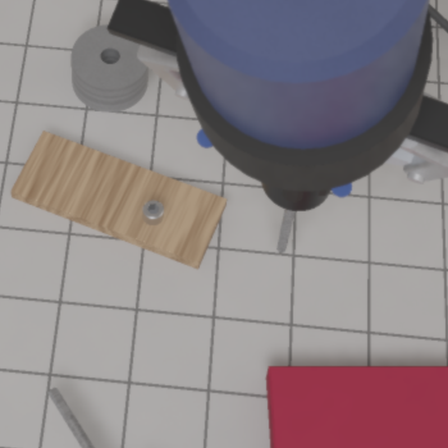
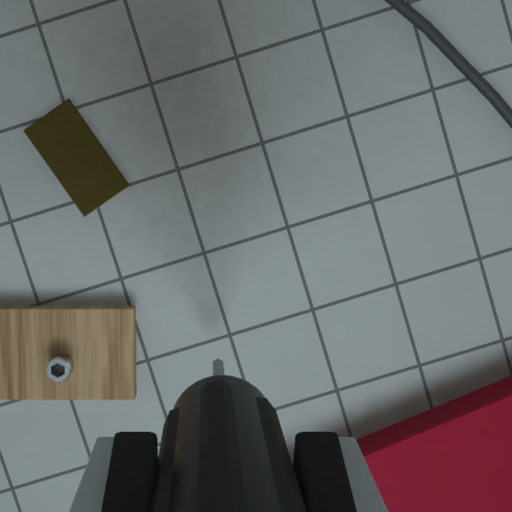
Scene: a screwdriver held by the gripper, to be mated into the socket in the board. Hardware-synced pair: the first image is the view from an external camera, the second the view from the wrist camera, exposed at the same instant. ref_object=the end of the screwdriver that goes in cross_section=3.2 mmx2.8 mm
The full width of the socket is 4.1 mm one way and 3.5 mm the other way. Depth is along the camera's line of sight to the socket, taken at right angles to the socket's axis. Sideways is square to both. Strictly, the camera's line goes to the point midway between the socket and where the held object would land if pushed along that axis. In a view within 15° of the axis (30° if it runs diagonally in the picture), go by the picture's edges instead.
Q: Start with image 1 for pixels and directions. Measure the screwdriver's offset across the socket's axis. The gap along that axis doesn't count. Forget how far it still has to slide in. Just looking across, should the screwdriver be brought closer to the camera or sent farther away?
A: farther away
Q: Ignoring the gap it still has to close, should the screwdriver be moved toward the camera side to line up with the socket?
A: No
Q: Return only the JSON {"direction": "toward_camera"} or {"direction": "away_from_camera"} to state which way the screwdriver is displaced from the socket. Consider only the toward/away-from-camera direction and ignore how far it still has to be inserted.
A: {"direction": "toward_camera"}
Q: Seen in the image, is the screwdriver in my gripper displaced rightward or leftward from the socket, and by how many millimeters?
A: Rightward, 42.0 mm
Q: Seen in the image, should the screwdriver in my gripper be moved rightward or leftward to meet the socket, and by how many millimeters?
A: Leftward, 42.0 mm
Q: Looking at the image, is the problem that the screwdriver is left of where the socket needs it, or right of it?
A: It's right of it.
